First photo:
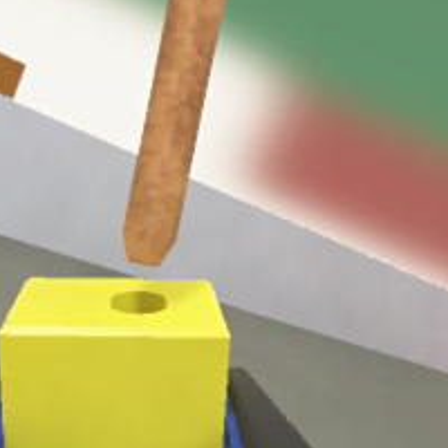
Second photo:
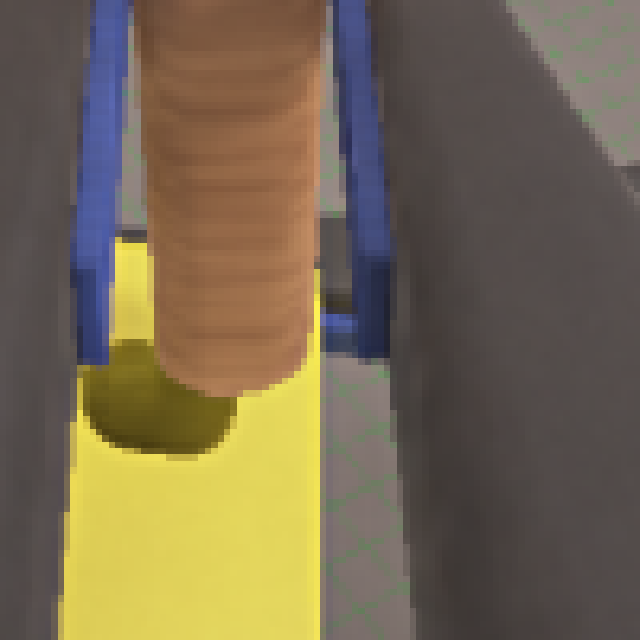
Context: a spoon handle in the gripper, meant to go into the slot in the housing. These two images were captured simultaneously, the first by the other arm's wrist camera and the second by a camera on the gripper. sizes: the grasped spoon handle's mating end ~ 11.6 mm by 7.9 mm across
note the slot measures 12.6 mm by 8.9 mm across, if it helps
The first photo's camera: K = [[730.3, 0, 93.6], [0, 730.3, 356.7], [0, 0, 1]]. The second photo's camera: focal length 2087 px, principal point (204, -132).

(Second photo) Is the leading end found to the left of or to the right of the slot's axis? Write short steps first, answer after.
Leading end at (233, 367), slot at (158, 397)
Gap along the axis ≈ 7.2 mm
Pushed straight in, it lands at (206, 395)
Its miss has a component of 48.2 px to the right
Scale that way ≈ 12.46 px/mm
Offset = 48.2 / 12.46 = 3.9 mm
=> right
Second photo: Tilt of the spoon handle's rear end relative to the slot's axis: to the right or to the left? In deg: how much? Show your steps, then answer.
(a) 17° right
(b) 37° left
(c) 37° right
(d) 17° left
Leading end at (233, 367)
30 mm back along its center line: (230, 133)
If it were straight, that would be at (372, 219)
The difference has a component of 131.1 px to the left
At about 14.95 px/mm, that's 131.1 / 14.95 = 8.8 mm
Its rear end leans asin(8.8 / 30) = 17° that way, so its leading end points to the right
=> d
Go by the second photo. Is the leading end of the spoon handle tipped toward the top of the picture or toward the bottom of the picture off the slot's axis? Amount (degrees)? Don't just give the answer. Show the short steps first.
Leading end at (233, 367)
30 mm back along its center line: (230, 133)
If it were straight, that would be at (372, 219)
The difference has a component of 82.0 px toward the top of the picture
At about 14.52 px/mm, that's 82.0 / 14.52 = 5.6 mm
Its rear end leans asin(5.6 / 30) = 11° that way, so its leading end points toward the bottom of the picture
=> down, 11°
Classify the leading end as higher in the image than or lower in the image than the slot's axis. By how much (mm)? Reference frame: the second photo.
higher, 0.5 mm
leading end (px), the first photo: (143, 263)
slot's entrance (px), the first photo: (138, 302)
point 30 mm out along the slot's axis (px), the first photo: (142, 100)
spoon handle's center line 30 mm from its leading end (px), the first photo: (184, 60)
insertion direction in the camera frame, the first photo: [0.00, 0.93, 0.36]
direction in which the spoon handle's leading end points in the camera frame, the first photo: [-0.19, 0.98, 0.07]
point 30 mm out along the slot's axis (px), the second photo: (279, 260)
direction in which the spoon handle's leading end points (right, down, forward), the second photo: [0.02, 0.68, 0.73]
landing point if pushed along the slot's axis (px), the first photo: (142, 309)
